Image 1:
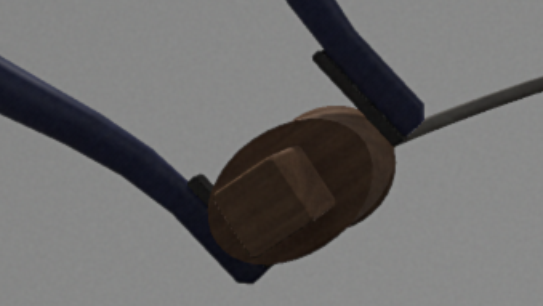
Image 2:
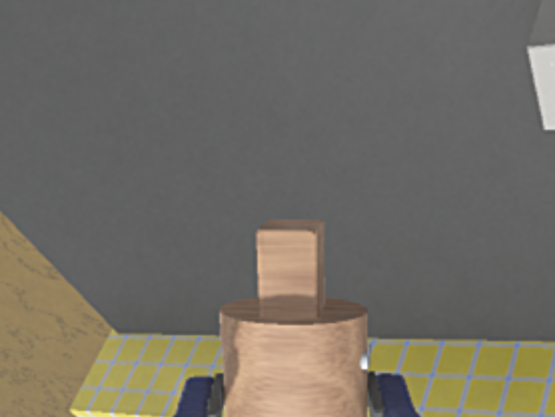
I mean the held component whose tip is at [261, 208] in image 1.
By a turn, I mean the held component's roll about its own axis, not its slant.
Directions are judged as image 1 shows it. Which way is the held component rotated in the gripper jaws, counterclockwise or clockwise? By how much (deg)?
10° clockwise
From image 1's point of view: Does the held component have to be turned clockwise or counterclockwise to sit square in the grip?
Counterclockwise
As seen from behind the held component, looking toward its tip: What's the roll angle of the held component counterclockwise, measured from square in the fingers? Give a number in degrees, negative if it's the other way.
10
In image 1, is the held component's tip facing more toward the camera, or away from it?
Toward
